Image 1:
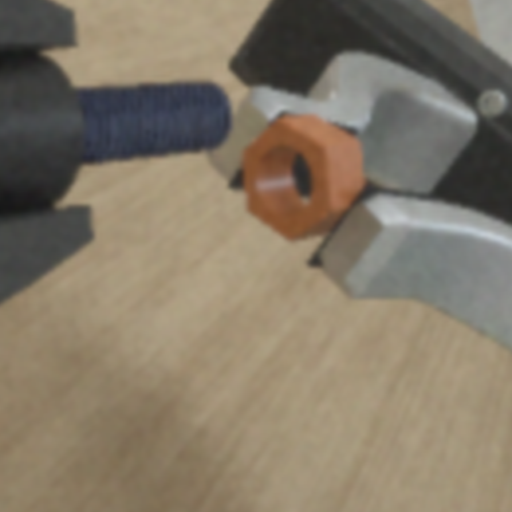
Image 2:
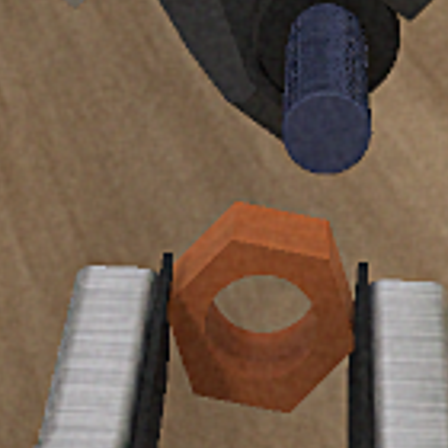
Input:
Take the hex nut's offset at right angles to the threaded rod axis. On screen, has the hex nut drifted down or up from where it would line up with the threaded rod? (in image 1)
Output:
Down
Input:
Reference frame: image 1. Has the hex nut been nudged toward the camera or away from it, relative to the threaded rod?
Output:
Away from it
